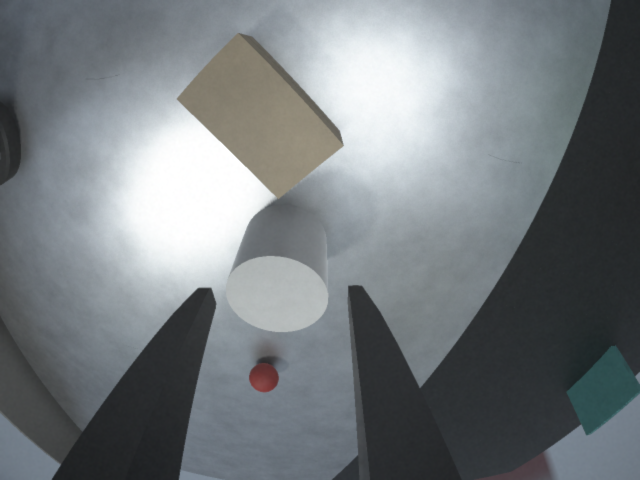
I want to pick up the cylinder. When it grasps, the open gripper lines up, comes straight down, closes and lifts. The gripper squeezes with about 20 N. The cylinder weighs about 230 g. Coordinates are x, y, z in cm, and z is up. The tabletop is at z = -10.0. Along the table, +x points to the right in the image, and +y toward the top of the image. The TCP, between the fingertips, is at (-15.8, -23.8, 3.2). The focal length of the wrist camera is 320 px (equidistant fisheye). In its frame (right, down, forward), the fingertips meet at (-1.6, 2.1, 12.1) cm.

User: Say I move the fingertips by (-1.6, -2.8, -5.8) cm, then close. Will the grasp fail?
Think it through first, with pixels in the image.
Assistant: Open fingertips: (223, 264) and (311, 262)
Their height above the table: 7.3 cm
Way in: clear.
Between the pads: nothing. They close 0.4 cm short of it.
Answer: Yes

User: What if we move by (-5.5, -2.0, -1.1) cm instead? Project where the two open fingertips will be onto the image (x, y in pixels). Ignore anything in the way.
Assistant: (129, 303) and (223, 307)

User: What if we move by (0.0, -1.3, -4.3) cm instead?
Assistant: (239, 258) and (340, 255)

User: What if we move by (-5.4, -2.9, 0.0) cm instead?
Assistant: (129, 332) and (224, 339)

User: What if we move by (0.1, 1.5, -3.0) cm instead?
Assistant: (227, 224) and (347, 220)
